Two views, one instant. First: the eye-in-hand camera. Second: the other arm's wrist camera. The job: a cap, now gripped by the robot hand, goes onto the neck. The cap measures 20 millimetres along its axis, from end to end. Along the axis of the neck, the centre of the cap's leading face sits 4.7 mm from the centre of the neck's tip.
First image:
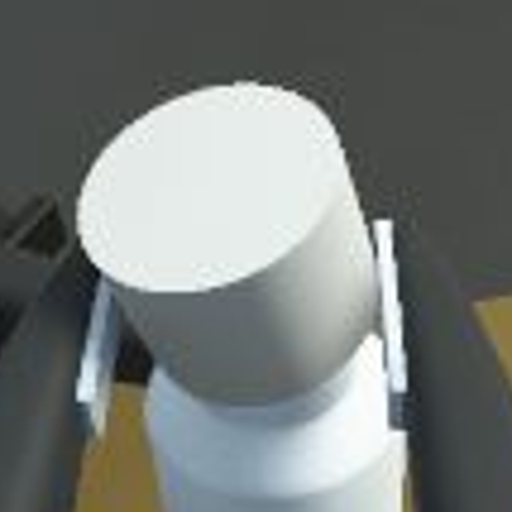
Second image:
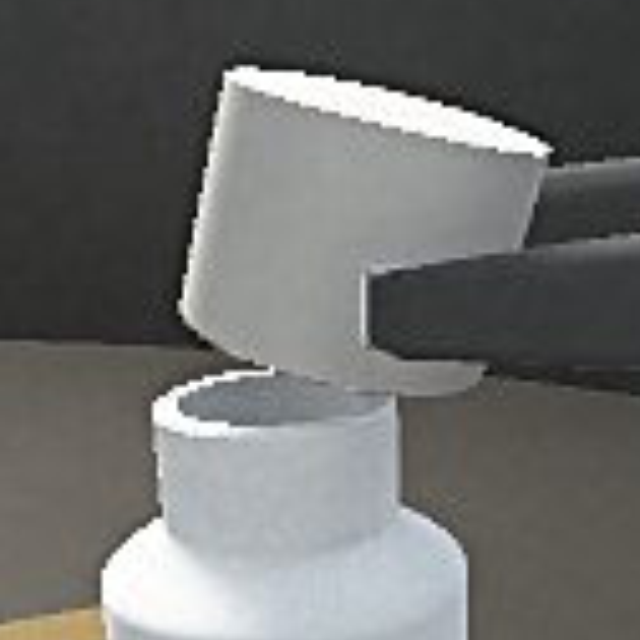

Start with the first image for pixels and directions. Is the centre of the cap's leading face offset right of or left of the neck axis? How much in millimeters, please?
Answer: 0 mm
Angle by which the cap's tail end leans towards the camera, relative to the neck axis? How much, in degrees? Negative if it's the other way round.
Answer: 10
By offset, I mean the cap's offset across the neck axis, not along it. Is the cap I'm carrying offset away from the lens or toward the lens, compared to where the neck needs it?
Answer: It's offset toward the lens.
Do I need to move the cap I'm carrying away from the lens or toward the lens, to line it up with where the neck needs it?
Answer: I need to move it away from the lens.
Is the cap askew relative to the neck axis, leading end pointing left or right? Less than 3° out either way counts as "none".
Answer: Right
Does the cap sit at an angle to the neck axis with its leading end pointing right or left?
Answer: Right
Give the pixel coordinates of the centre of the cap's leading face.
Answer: [262, 304]
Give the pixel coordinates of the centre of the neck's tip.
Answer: [265, 302]
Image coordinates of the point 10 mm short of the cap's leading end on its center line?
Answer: [235, 246]
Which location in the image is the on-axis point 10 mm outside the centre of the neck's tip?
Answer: [259, 232]
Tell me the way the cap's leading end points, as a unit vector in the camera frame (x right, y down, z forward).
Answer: [0.26, 0.60, 0.75]
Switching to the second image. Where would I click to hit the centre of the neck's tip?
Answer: [274, 397]
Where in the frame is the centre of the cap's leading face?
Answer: [332, 334]
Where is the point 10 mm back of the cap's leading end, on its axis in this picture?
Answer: [360, 221]
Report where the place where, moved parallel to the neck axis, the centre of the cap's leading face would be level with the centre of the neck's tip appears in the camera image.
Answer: [334, 388]
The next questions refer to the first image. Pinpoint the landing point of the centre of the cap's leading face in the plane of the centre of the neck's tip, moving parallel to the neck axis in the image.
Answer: [265, 335]
